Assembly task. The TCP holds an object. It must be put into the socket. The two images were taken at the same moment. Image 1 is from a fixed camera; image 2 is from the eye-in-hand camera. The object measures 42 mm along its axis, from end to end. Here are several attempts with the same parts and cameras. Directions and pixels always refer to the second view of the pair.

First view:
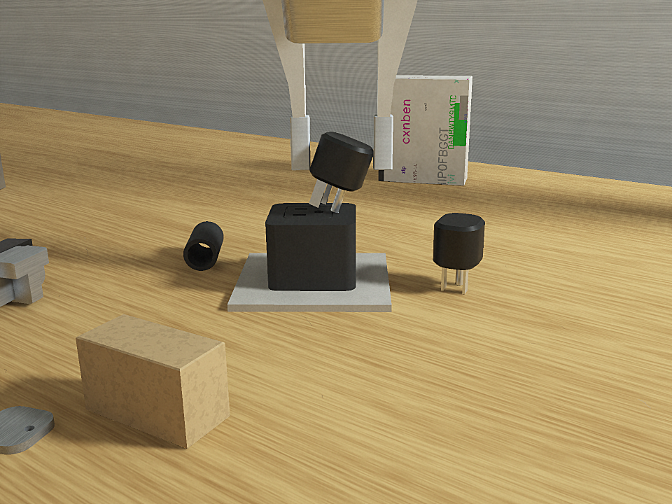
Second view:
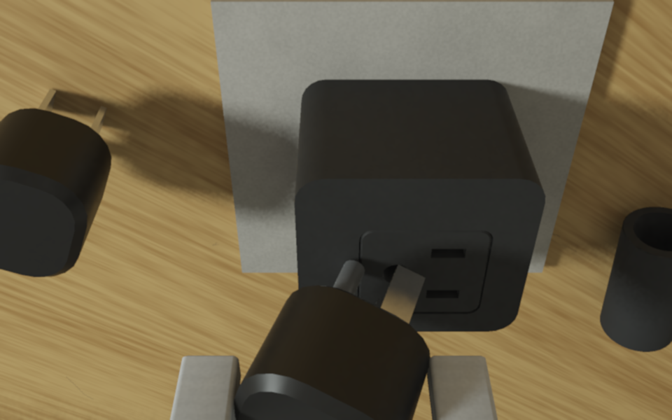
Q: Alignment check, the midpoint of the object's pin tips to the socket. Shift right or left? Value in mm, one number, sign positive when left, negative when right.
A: -9.5
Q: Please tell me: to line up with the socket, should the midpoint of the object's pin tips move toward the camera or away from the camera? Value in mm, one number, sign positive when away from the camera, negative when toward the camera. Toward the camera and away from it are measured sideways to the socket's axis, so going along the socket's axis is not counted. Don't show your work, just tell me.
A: 2.5
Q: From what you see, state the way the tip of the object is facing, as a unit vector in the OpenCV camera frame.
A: [0.34, -0.61, 0.71]

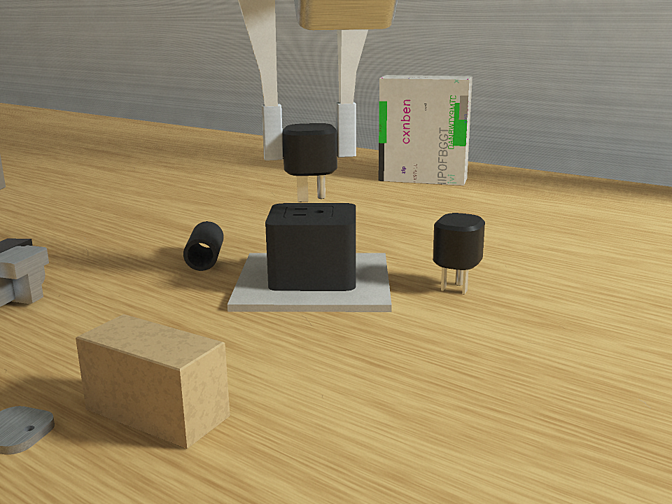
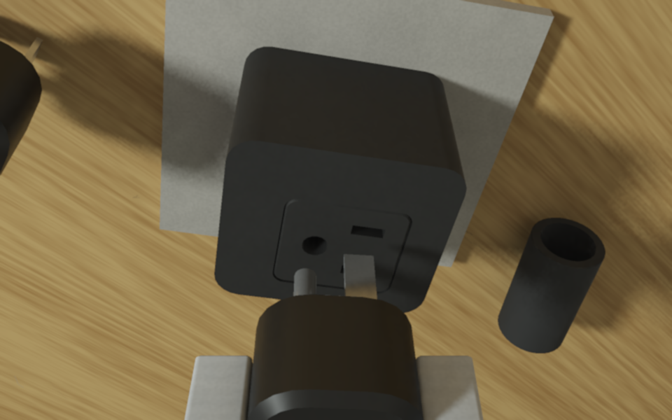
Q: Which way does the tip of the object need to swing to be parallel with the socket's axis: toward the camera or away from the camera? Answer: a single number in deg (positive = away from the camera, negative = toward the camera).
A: -1
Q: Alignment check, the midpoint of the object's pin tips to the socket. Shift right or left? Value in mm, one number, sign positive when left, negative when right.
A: -1.8
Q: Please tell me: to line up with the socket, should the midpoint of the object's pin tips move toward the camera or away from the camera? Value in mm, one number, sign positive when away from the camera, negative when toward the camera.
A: -0.7
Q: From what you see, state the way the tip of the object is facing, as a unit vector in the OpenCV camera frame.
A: [-0.01, -0.63, 0.77]

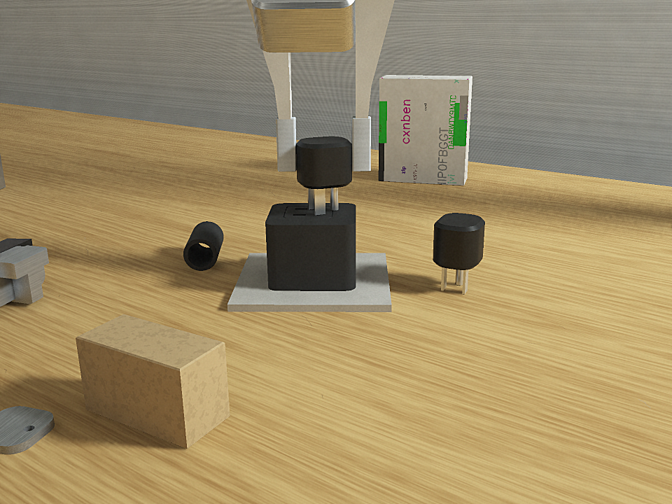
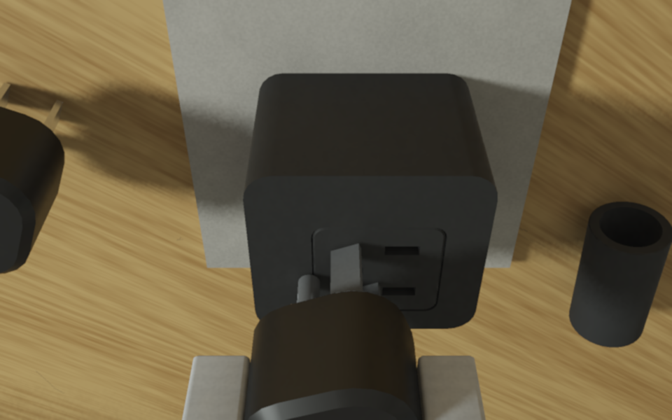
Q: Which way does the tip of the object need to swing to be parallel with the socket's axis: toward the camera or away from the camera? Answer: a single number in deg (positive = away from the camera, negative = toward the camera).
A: 0
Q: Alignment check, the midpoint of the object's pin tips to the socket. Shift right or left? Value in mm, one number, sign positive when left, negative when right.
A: -9.5
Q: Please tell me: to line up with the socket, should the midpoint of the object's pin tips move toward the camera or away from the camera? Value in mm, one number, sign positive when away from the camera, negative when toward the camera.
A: -0.2
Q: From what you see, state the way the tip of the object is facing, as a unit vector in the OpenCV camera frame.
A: [0.00, -0.65, 0.76]
